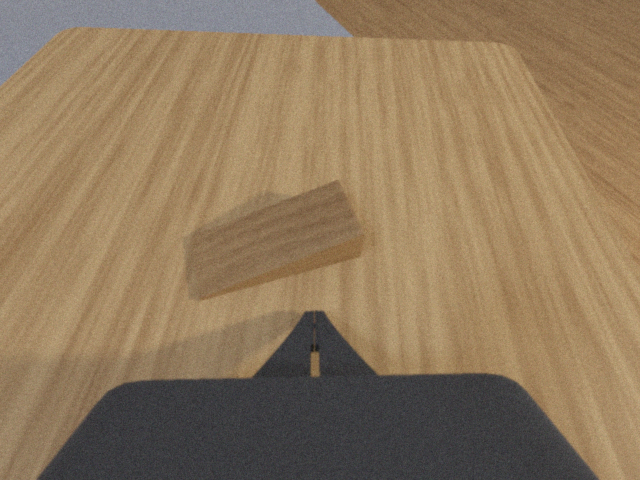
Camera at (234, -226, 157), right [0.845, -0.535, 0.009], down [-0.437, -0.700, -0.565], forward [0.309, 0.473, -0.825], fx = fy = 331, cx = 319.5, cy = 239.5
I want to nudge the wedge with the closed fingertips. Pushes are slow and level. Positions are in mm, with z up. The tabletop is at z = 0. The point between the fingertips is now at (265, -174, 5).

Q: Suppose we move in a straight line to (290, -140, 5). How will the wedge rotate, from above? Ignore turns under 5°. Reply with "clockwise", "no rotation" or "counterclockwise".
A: counterclockwise

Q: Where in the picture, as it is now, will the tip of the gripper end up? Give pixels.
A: (319, 241)
